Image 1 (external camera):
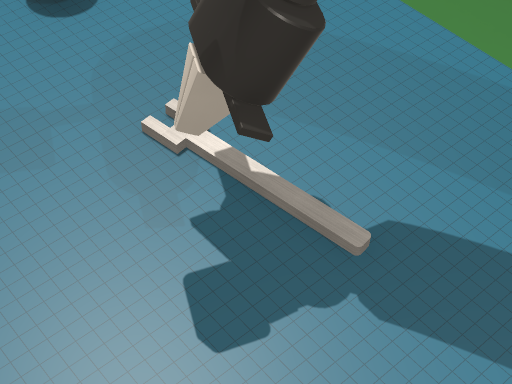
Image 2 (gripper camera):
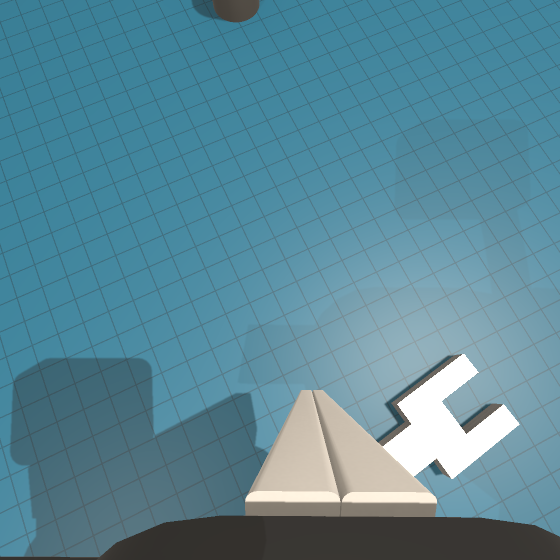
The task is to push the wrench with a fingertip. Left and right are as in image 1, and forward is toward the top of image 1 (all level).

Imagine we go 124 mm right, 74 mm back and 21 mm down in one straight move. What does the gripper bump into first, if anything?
Nothing
